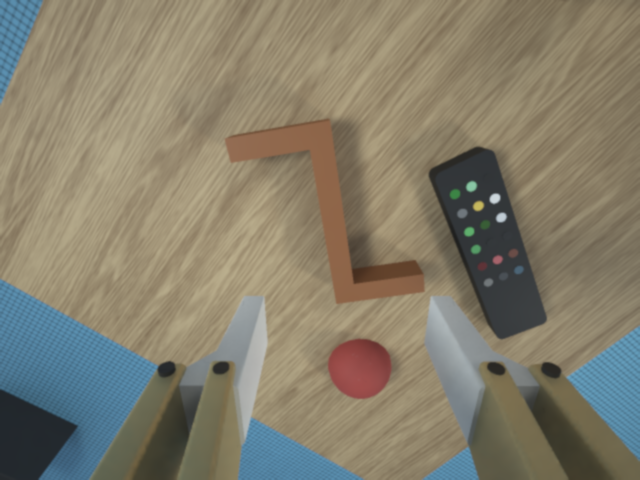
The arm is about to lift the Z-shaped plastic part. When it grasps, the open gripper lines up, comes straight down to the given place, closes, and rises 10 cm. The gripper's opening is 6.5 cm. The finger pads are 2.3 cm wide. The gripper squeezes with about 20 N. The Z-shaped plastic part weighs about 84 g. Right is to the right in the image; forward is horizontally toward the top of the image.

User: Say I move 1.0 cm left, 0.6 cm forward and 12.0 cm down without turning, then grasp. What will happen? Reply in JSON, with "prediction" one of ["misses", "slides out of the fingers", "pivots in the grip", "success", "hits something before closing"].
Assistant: {"prediction": "success"}
